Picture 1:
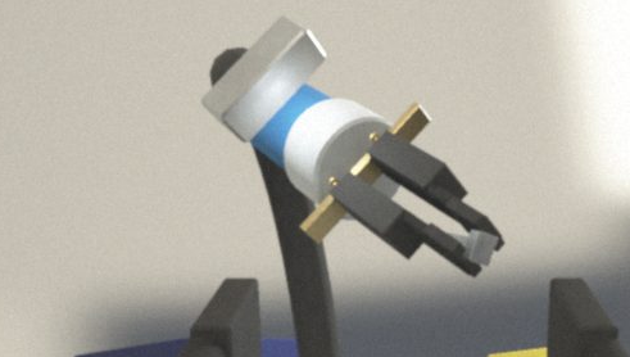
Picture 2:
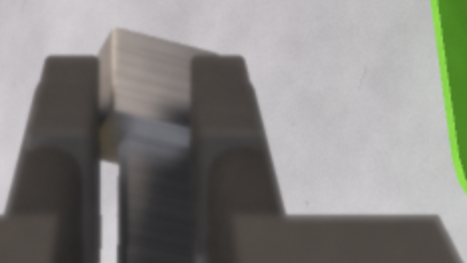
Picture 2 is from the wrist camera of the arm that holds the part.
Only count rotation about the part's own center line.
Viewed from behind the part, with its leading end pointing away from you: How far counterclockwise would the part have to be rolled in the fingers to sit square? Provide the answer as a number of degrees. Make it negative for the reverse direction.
22.0

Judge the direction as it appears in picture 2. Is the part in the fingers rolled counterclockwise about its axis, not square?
no

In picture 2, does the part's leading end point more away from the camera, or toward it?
away

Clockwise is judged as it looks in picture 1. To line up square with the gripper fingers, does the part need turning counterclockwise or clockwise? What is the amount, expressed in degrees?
clockwise, 22.0°
